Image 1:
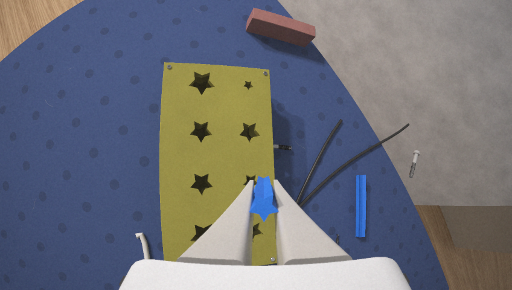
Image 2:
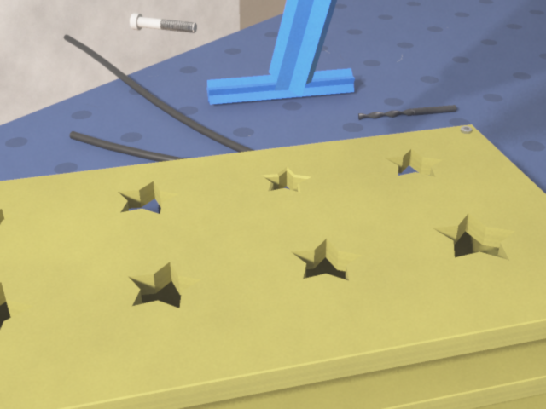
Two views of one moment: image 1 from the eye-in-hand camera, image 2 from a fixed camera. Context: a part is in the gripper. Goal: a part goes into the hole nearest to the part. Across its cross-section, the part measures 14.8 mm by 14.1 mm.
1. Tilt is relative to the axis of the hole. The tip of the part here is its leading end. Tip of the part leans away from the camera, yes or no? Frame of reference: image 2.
Yes

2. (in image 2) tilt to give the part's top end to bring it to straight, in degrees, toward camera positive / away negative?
-17°

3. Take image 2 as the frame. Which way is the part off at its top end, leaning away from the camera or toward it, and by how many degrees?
Toward the camera, 17°

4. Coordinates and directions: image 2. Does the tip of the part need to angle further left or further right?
Further right

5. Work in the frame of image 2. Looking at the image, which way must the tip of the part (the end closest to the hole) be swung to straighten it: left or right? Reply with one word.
right

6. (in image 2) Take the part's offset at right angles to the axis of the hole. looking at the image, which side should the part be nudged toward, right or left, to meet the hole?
left

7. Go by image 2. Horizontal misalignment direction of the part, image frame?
right
